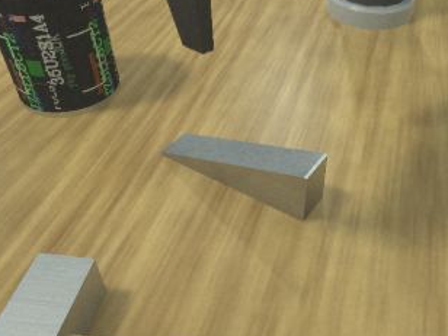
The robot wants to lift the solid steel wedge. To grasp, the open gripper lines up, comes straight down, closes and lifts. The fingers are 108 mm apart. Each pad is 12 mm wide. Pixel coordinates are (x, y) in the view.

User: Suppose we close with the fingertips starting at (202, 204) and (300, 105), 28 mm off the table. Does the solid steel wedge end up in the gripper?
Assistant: No.
